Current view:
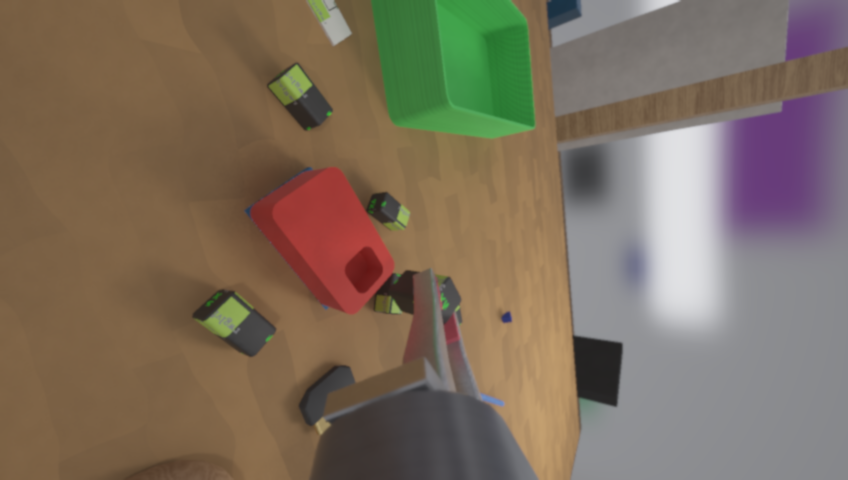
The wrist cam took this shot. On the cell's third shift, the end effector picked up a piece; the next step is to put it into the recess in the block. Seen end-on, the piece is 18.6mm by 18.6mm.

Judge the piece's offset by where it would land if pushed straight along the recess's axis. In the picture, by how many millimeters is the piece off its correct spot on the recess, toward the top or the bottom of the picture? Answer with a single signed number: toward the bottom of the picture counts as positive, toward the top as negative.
+7.3 mm
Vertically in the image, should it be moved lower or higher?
Higher
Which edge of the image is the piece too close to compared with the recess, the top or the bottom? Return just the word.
bottom
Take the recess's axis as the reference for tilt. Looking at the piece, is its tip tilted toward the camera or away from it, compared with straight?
away
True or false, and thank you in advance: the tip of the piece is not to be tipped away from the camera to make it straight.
True
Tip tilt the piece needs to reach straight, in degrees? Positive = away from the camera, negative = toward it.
-4°
